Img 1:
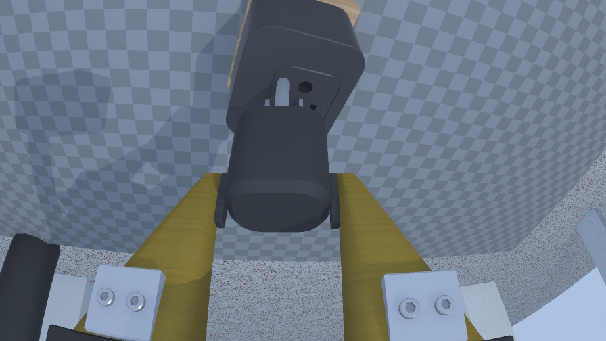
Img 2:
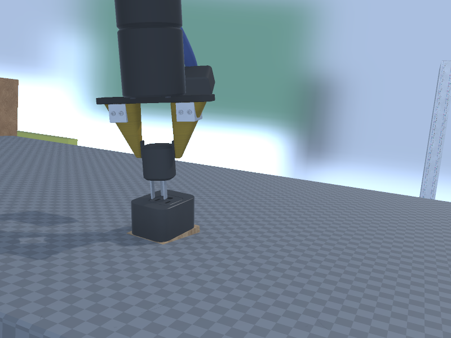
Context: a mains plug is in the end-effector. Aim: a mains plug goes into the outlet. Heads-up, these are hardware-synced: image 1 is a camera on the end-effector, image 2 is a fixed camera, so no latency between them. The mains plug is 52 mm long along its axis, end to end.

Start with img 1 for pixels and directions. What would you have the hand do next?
Swing the mains plug's rear end 3.8° to the right, pivoting on its tip. Twist it 19.1° clockwise, as seen from its rear end. Move the mains plug 6 mm to the right and 3 mm away from the viewer. Then push it straight in.

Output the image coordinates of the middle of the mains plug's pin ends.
[283, 94]

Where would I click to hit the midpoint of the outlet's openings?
[300, 98]

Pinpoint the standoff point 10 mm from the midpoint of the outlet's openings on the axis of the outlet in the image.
[301, 116]

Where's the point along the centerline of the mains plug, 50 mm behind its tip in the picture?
[277, 209]

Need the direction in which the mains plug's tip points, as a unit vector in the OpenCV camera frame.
[0.00, -0.78, 0.62]

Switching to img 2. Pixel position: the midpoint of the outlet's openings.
[166, 199]

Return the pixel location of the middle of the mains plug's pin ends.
[161, 197]

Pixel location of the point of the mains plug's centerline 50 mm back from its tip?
[157, 146]

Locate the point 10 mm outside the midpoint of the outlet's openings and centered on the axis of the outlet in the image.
[166, 189]

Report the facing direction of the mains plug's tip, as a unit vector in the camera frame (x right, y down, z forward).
[0.04, 0.98, 0.20]

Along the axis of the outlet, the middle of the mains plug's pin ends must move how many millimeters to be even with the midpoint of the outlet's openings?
1 mm

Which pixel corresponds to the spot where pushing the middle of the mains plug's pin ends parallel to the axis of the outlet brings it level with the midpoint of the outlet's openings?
[161, 198]

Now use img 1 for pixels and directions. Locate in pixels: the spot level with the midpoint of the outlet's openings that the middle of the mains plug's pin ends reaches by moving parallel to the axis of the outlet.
[283, 93]

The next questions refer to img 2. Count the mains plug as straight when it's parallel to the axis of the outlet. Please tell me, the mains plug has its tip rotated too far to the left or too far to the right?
Too far to the right.
